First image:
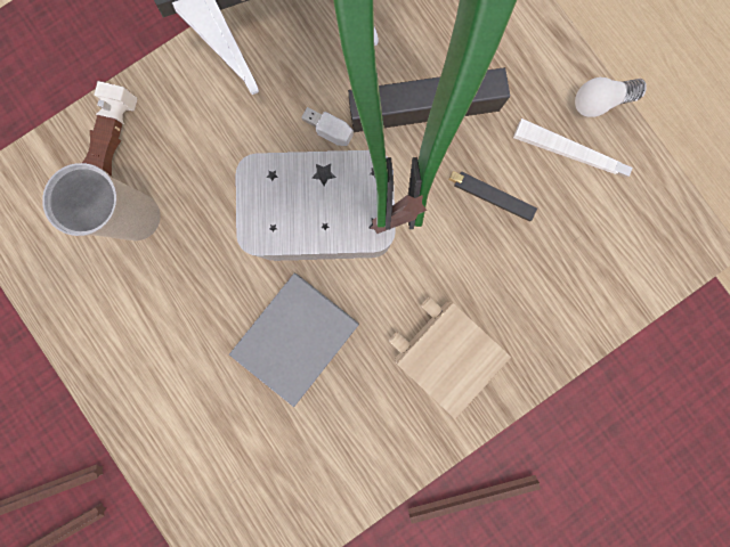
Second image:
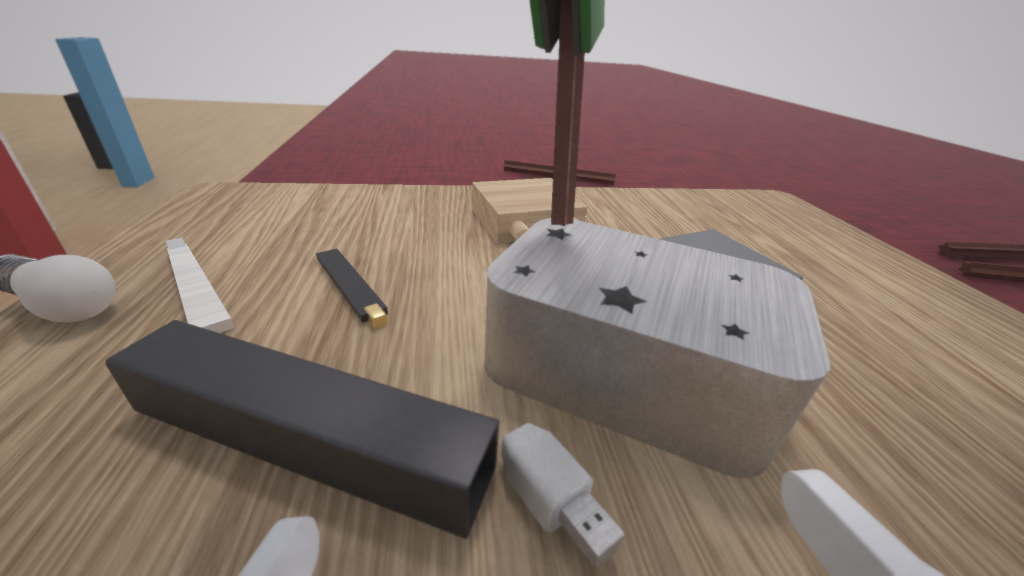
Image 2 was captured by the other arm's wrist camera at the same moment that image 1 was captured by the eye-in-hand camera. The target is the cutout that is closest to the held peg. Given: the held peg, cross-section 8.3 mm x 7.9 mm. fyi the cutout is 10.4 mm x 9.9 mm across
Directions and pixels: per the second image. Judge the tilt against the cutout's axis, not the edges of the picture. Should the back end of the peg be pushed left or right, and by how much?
Right, 4°

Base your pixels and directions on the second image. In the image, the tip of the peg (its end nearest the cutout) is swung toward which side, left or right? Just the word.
right

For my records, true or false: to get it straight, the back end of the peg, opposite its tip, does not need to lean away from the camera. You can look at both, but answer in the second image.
True

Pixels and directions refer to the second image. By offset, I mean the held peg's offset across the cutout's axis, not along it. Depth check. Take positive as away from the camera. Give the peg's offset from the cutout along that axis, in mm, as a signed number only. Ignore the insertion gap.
+1.4
